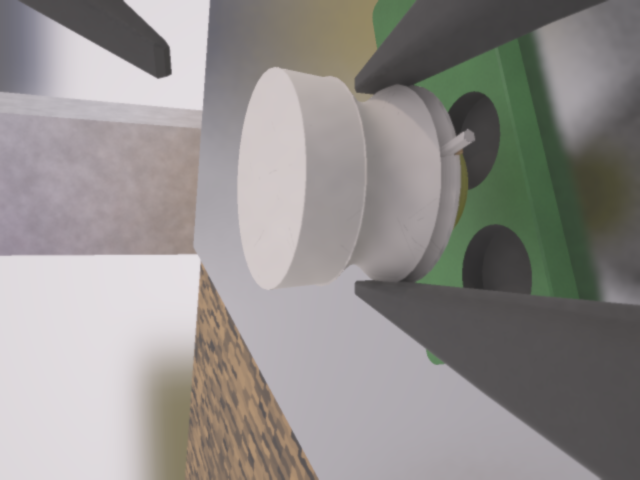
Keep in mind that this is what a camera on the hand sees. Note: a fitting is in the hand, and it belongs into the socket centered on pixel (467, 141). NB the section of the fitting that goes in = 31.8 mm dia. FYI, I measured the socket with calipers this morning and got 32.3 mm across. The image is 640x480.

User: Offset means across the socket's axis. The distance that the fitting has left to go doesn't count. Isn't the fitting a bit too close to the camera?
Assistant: Yes
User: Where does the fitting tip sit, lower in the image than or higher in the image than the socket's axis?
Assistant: Lower
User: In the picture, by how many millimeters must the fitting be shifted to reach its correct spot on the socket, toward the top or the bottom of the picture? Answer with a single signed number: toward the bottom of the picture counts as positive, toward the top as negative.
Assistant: -15.2 mm
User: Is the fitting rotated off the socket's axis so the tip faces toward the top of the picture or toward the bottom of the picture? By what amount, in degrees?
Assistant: 0.0°
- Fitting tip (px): [436, 188]
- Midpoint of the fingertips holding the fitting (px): [371, 187]
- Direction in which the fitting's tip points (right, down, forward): [0.92, 0.00, 0.39]
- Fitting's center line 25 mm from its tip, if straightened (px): [362, 184]
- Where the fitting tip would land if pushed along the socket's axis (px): [486, 190]
